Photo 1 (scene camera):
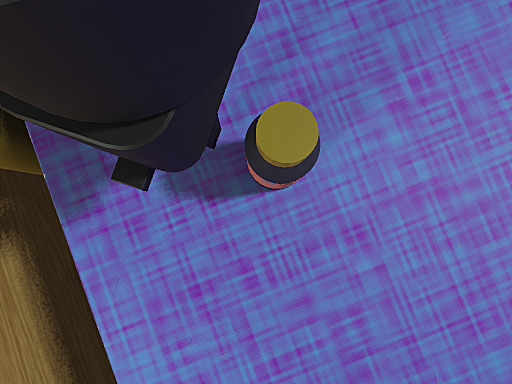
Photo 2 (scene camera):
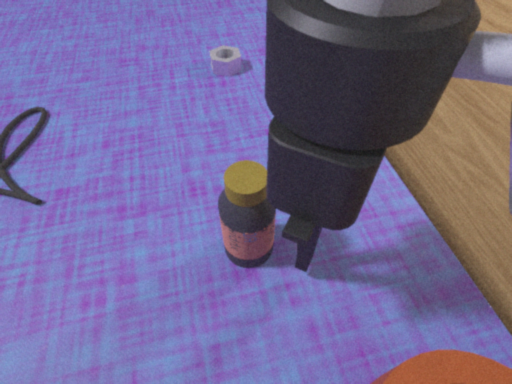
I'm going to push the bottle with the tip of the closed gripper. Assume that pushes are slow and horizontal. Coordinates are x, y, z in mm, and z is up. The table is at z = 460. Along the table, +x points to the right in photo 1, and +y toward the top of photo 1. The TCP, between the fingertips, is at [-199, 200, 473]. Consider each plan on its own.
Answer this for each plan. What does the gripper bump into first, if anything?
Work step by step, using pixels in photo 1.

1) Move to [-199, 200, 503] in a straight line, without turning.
Path of the gripper's tip: [211, 136] to [204, 125]
Height above the table: 13 mm to 43 mm
Nothing is in the way.
Answer: Nothing

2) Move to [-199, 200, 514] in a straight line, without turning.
Path of the gripper's tip: [211, 136] to [200, 119]
Height above the table: 13 mm to 54 mm
Nothing is in the way.
Answer: Nothing
